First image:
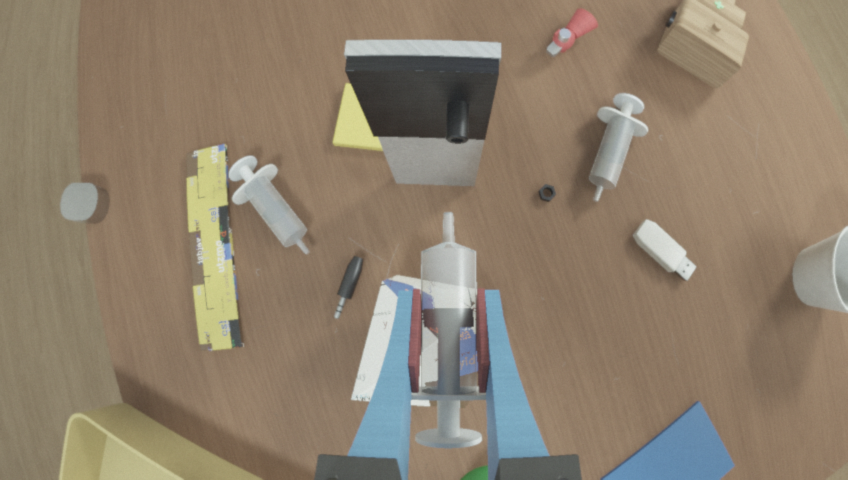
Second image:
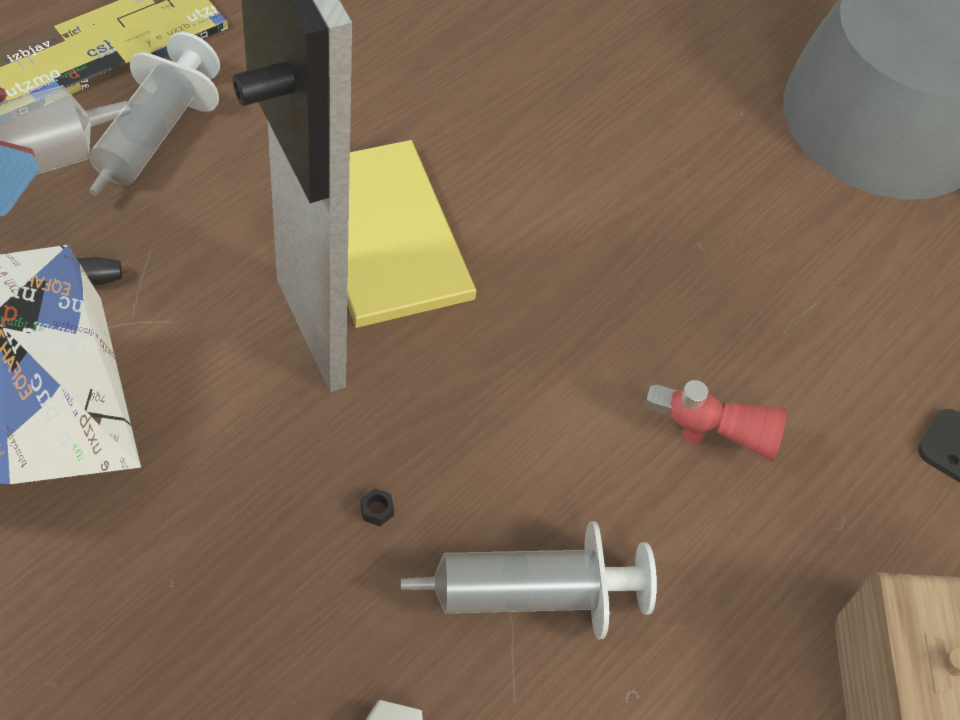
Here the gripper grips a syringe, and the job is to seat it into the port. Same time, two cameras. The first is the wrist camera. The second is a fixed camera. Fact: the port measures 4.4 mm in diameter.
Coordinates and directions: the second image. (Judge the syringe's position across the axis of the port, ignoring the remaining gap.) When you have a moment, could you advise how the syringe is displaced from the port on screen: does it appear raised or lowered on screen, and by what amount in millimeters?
Raised, 2.7 mm
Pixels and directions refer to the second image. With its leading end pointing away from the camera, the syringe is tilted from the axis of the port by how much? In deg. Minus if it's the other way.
+3
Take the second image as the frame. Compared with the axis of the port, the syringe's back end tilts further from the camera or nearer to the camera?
Nearer
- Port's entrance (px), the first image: (457, 140)
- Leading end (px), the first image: (448, 213)
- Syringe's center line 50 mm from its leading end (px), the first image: (448, 366)
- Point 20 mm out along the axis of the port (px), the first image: (455, 196)
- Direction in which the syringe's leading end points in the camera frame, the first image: [0.00, -0.99, 0.16]
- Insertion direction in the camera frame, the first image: [0.05, -0.99, 0.14]
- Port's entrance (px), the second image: (237, 90)
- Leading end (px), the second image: (128, 107)
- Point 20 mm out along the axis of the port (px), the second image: (157, 111)
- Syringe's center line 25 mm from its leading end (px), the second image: (24, 136)
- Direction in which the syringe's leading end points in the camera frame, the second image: [0.87, -0.34, 0.34]
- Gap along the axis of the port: 26.3 mm
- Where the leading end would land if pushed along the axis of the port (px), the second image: (233, 79)
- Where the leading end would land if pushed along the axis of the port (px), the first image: (451, 138)
